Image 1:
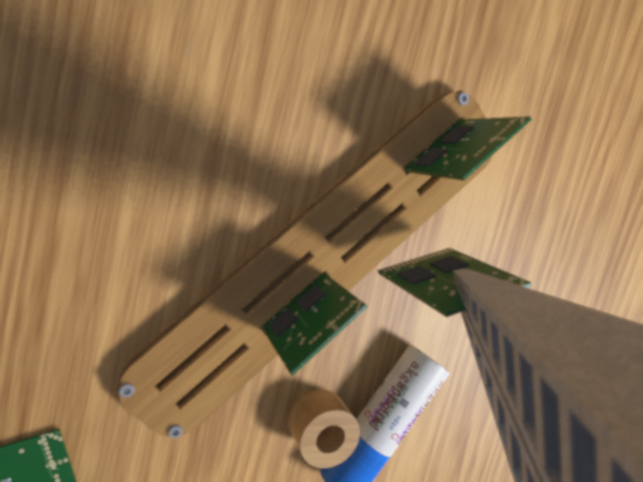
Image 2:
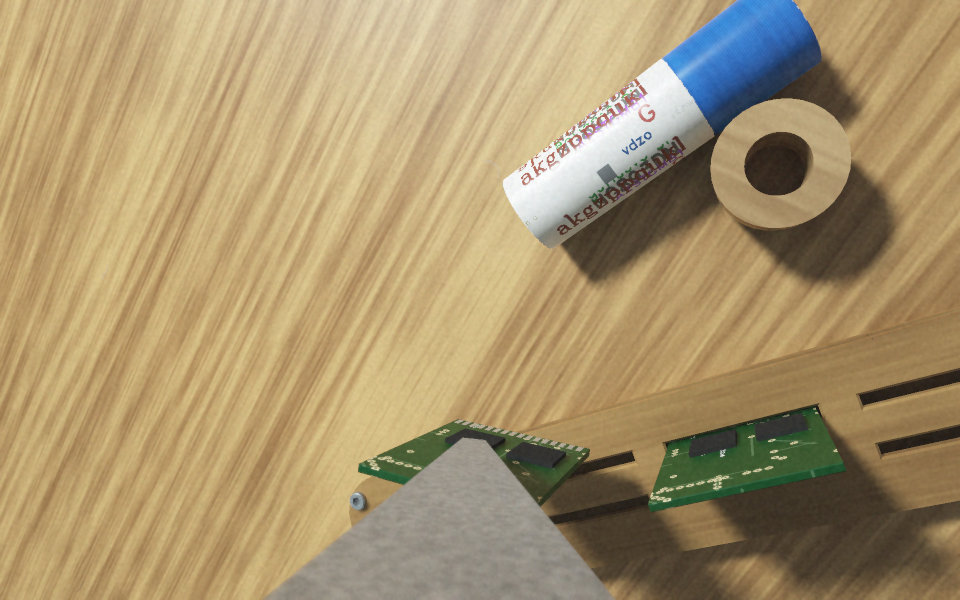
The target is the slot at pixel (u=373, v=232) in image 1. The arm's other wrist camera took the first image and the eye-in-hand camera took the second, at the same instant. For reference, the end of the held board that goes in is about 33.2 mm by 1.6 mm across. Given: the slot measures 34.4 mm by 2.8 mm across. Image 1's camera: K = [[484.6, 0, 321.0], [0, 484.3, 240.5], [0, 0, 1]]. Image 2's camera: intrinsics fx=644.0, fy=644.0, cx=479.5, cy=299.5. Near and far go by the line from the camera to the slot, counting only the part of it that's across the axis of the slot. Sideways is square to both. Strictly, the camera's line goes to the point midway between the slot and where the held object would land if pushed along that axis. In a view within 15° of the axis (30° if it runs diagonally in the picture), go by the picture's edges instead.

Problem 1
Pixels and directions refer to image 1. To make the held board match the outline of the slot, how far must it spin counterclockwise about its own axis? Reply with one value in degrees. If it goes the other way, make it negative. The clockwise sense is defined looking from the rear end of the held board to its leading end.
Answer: +27
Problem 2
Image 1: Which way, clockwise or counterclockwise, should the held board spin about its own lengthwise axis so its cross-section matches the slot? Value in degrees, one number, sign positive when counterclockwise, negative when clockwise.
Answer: +27
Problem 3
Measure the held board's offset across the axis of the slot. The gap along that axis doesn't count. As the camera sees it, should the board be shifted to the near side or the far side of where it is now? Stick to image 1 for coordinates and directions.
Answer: the near side
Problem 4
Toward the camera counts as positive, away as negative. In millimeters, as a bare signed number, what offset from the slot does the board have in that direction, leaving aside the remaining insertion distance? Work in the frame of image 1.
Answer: -14
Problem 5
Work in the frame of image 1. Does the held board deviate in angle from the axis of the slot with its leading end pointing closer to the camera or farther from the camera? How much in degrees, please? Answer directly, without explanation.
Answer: Closer, 3 deg
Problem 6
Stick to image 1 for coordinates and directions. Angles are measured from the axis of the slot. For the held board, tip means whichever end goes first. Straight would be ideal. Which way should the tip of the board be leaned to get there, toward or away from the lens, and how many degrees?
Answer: Away from the lens, 3°
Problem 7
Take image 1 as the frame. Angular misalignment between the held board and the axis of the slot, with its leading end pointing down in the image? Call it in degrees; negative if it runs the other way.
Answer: -2
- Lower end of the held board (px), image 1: (414, 260)
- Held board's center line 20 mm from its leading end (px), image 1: (444, 275)
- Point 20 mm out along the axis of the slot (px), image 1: (397, 242)
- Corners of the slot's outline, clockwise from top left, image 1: (340, 257), (402, 202), (405, 207), (344, 262)
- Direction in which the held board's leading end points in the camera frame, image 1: [-0.37, -0.25, 0.90]
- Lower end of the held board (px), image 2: (521, 436)
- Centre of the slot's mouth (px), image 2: (568, 473)
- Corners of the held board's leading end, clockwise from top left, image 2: (458, 418), (590, 448), (589, 455), (457, 425)
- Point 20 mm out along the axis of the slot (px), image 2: (547, 502)
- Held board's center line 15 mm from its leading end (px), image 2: (498, 451)
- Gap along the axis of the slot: 13 mm
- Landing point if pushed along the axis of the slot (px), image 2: (537, 422)
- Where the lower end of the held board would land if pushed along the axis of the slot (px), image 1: (397, 252)
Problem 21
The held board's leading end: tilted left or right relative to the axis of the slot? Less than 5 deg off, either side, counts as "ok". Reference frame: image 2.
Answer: ok
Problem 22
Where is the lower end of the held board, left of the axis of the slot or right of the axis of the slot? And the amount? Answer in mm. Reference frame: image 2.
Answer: Left, 8 mm
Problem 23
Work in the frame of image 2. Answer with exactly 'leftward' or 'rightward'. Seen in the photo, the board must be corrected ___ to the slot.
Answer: rightward
